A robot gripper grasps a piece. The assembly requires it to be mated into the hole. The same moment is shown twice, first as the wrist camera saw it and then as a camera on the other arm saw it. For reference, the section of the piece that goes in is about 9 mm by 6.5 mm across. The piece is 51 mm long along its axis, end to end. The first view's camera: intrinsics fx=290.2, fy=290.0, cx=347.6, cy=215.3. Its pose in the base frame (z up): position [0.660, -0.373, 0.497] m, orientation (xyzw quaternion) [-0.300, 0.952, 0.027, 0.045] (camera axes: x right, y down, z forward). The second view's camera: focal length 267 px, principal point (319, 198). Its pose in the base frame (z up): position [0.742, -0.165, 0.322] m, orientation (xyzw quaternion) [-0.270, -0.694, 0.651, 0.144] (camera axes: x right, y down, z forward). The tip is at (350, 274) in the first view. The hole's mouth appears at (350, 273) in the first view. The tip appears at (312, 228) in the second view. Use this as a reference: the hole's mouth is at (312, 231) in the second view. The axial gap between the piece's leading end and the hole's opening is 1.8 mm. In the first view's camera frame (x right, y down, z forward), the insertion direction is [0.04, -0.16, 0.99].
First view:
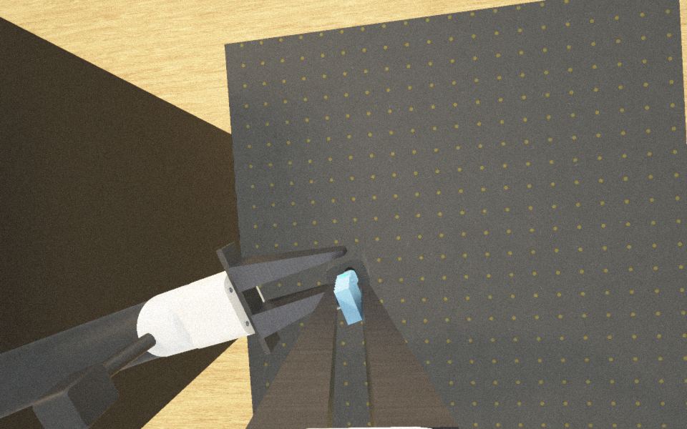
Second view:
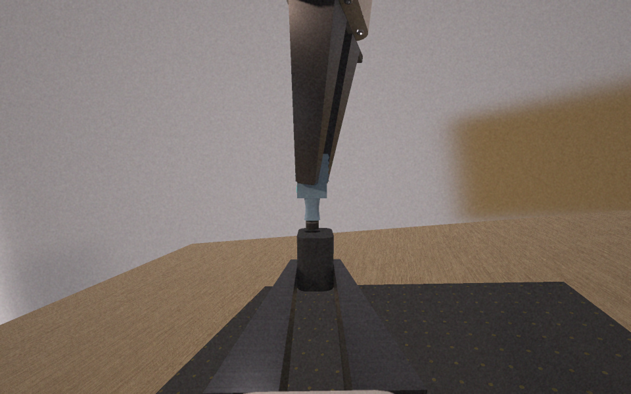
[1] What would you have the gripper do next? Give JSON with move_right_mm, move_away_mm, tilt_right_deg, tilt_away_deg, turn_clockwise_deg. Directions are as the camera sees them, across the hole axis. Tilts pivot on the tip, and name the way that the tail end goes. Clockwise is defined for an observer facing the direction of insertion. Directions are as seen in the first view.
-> {"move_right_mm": 0.0, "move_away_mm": 0.0, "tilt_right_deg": 0, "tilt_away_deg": 0, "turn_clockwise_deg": 0}

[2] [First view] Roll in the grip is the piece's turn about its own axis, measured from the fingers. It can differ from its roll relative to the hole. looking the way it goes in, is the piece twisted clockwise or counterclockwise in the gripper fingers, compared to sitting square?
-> counterclockwise

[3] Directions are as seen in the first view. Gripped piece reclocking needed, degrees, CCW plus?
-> -21°
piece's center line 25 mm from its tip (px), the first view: (349, 288)
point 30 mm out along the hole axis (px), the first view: (349, 290)
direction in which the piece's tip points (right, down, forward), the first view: [0.03, -0.16, 0.99]
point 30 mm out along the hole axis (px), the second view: (312, 188)
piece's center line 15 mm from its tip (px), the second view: (312, 207)
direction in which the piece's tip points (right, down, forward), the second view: [0.00, 1.00, 0.10]
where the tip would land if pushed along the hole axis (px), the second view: (312, 231)
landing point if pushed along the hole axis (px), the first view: (350, 273)
